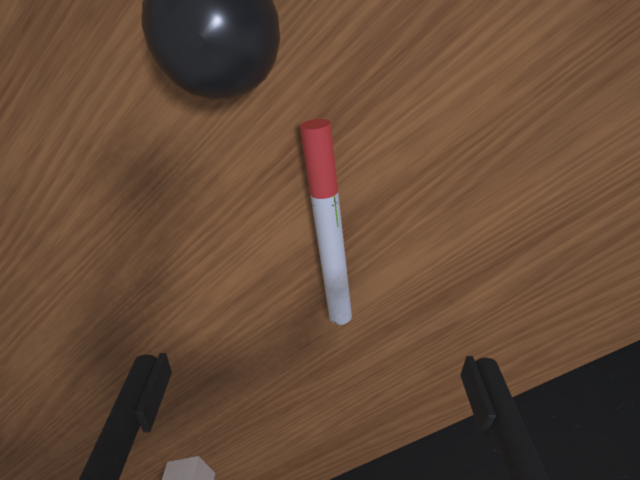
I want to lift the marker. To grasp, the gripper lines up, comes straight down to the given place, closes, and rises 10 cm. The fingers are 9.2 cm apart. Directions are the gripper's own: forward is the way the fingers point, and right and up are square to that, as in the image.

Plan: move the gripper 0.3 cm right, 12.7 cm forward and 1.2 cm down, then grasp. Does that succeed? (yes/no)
yes

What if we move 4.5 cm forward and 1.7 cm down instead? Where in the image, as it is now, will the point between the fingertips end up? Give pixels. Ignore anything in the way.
[317, 303]

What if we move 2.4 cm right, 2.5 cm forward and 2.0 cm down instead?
[377, 344]

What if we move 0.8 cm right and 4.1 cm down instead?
[336, 436]
